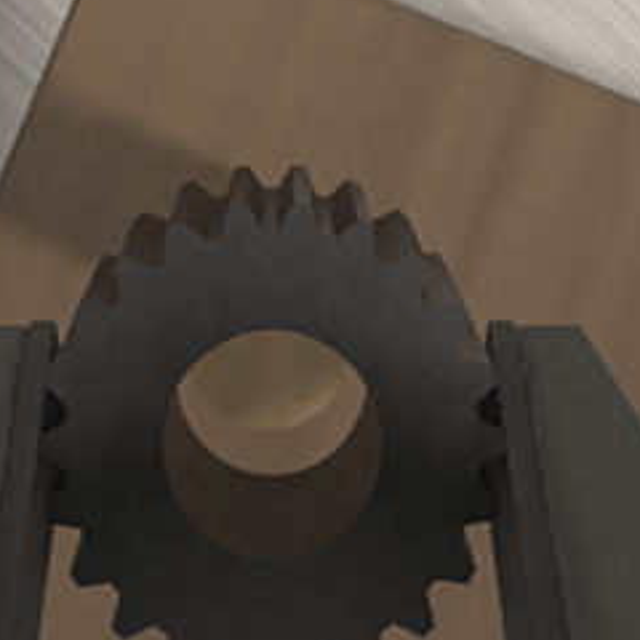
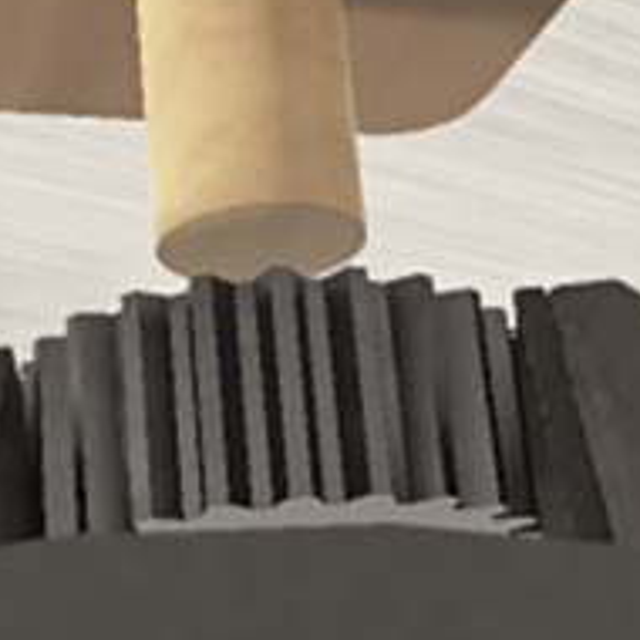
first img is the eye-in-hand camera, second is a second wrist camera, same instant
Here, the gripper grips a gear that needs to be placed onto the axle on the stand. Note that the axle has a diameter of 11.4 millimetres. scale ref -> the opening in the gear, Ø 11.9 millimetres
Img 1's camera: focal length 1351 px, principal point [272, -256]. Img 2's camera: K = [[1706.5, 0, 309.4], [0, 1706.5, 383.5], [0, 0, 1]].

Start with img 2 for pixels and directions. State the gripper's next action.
It's lined up and straight, so guide it straight on.
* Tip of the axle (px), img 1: [269, 340]
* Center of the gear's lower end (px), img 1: [271, 374]
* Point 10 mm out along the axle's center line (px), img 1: [269, 395]
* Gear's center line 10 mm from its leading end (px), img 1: [272, 438]
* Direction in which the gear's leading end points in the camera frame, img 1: [0.00, 0.11, 0.99]
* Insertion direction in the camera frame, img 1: [0.00, 0.11, 0.99]
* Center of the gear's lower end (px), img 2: [268, 359]
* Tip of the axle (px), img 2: [261, 246]
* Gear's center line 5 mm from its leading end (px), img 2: [277, 451]
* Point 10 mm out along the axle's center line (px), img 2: [278, 425]
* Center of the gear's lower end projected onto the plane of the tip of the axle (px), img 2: [258, 246]
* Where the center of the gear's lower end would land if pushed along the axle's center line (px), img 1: [271, 340]
